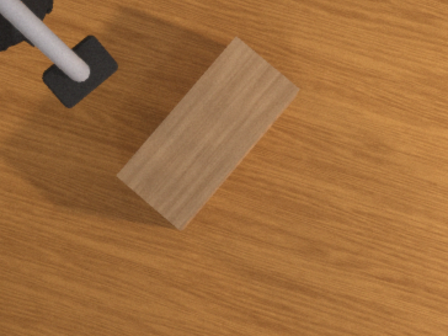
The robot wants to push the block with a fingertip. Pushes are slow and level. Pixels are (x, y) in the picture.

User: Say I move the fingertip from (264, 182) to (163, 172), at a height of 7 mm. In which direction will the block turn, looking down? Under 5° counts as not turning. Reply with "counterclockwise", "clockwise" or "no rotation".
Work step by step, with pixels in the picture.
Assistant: In the picture, it goes mostly left.
The center of mass is at (209, 135).
The push's line passes below the center of mass.
Pushing left, below the center of mass, turns it clockwise.
Answer: clockwise
